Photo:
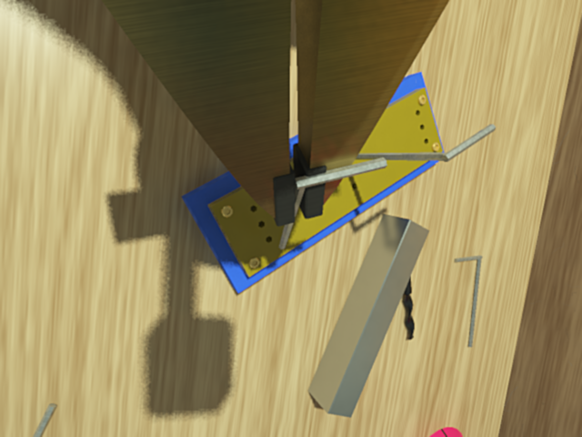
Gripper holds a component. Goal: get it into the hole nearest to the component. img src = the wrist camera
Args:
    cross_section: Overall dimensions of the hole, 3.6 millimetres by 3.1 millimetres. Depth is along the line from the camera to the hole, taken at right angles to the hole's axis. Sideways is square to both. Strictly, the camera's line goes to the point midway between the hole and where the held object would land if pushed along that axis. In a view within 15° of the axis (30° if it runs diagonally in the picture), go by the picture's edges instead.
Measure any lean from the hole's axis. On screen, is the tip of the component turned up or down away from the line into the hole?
down
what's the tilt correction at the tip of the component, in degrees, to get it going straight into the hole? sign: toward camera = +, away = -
+30.5°
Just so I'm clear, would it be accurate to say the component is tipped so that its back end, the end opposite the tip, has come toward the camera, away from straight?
Yes
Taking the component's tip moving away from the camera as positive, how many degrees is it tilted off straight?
30.5°
